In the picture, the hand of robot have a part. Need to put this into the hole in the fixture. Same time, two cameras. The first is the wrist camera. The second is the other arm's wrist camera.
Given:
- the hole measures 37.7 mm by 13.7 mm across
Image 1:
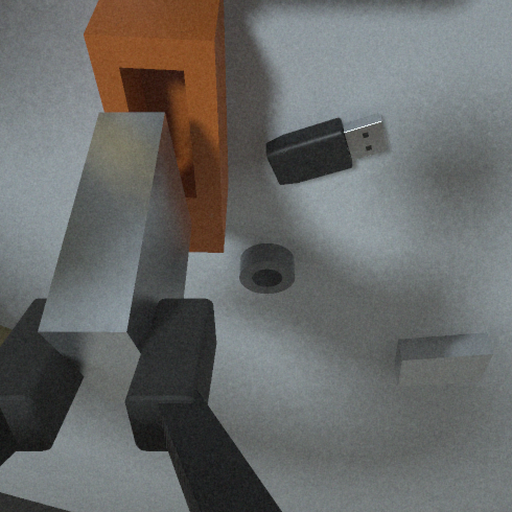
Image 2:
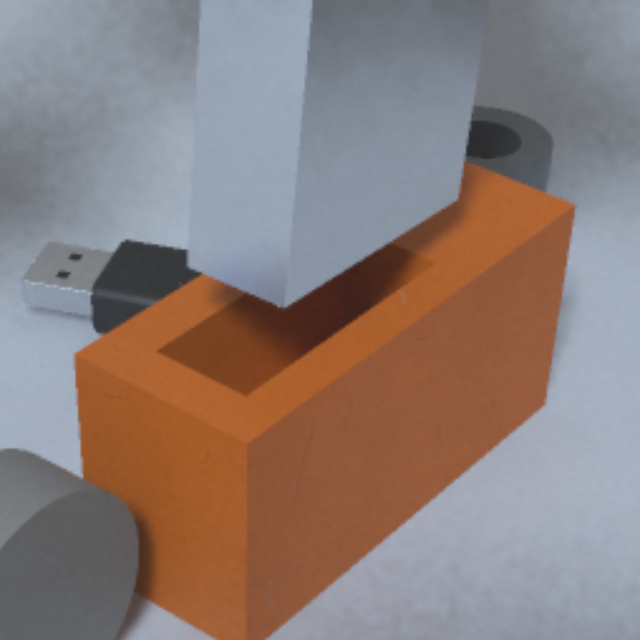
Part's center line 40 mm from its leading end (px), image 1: x=125, y=329
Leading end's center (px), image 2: x=329, y=231
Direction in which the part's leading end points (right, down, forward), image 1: [0.00, -0.86, 0.51]
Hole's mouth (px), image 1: x=163, y=141
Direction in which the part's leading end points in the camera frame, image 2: [-0.09, 0.77, 0.63]
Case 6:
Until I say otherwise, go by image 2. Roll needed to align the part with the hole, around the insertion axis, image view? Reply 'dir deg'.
cw 3
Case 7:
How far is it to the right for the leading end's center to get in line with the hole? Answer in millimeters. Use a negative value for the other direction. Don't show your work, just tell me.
-3
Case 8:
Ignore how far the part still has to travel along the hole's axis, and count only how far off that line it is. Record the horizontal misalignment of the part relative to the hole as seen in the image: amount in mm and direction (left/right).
3 mm right
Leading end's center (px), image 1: x=152, y=176
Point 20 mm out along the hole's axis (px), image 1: x=151, y=199
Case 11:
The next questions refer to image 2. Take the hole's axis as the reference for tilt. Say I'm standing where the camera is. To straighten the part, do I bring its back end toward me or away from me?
Toward
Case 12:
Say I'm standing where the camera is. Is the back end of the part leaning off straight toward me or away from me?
Away
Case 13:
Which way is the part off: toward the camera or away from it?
Away from the camera, 1 mm.
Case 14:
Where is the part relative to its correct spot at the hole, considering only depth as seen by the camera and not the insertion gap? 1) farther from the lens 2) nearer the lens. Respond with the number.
1
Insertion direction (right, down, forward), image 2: [-0.03, 0.73, 0.68]
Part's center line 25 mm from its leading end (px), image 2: x=351, y=22
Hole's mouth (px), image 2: x=301, y=305
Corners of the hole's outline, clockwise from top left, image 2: x=155, y=351, x=350, y=225, x=436, y=262, x=246, y=396
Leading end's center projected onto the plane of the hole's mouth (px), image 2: x=326, y=301
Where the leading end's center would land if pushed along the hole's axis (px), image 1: x=157, y=149
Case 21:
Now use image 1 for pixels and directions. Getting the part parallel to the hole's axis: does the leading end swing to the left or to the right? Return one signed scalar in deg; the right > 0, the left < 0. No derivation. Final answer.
1
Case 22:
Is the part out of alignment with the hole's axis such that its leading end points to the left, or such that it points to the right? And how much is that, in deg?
Left, 1°
